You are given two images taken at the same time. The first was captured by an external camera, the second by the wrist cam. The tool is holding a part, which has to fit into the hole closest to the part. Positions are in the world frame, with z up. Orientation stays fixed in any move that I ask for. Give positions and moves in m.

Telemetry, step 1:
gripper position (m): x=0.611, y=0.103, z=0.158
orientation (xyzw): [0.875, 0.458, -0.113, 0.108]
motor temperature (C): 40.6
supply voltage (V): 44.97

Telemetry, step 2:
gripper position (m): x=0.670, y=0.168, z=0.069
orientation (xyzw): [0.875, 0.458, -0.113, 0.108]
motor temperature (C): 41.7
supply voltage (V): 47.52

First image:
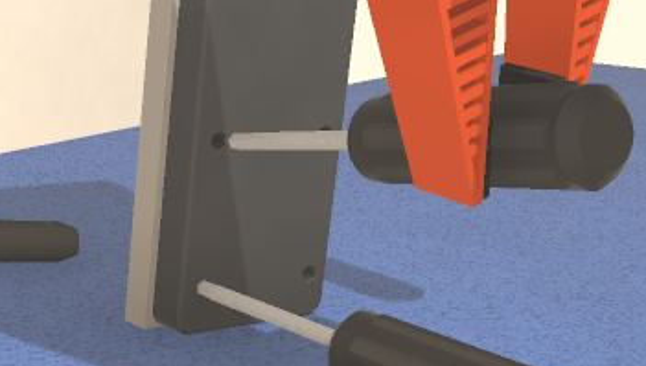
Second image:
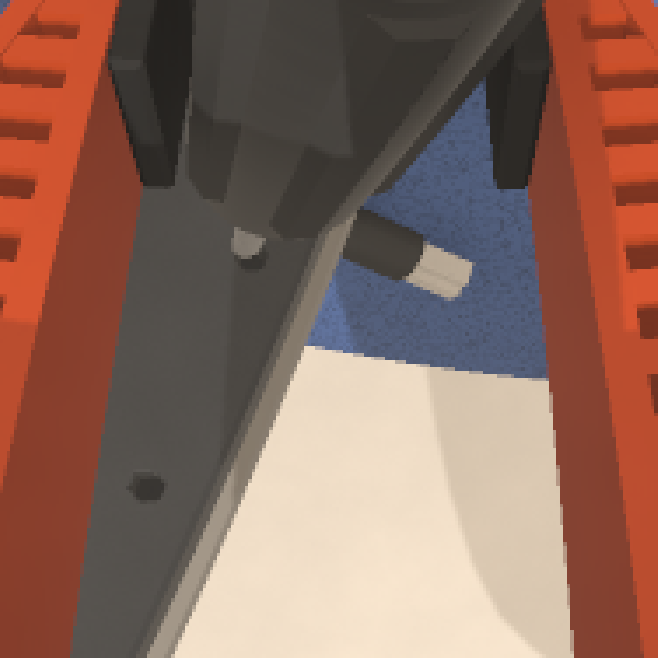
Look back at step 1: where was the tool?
x=0.611, y=0.103, z=0.158
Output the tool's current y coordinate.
0.168 m
